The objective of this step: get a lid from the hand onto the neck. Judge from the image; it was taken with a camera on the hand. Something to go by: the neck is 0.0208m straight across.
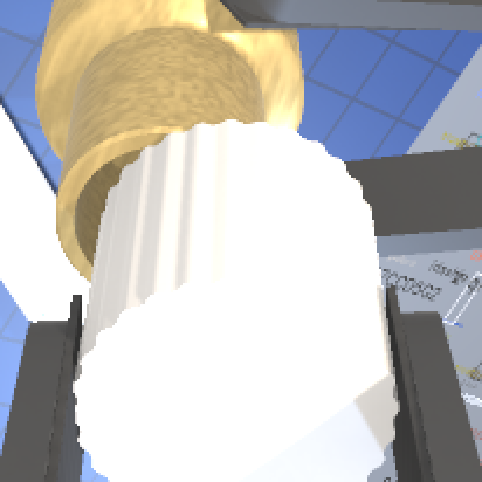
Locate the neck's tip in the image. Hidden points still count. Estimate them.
(163, 223)
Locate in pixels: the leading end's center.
(236, 237)
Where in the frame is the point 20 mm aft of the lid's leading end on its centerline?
(235, 389)
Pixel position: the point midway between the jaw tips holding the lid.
(234, 343)
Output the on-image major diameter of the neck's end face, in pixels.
210 px
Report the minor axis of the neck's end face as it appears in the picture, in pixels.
174 px
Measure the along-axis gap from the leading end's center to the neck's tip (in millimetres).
1 mm
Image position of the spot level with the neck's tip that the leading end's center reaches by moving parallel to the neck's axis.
(236, 233)
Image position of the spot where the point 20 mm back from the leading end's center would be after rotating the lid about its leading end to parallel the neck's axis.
(241, 389)
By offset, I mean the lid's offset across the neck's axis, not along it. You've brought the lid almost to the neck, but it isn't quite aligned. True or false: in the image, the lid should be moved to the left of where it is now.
True
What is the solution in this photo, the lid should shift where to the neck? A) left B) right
A
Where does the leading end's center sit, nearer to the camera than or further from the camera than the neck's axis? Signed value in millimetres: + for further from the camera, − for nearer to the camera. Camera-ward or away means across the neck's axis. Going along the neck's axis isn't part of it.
1
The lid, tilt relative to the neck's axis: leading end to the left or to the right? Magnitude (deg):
Right, 1°
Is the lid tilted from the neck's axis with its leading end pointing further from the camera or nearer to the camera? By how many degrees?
0°
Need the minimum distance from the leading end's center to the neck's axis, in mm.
7 mm
